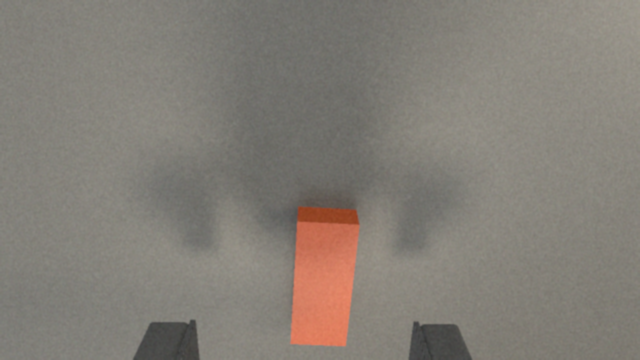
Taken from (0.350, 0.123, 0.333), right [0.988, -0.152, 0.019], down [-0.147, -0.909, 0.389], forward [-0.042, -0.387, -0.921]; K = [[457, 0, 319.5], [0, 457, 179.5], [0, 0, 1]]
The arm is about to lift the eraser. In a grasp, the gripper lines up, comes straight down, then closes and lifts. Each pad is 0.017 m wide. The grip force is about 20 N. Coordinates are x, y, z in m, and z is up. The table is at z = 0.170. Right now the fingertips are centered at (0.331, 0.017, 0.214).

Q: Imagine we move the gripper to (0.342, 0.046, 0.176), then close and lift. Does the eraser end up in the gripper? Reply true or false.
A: true

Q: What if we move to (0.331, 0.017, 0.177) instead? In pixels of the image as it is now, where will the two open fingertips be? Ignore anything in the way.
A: (219, 273) and (392, 275)

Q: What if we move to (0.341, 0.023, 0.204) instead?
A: (230, 301) and (433, 303)

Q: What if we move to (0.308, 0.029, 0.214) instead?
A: (120, 319) and (338, 321)
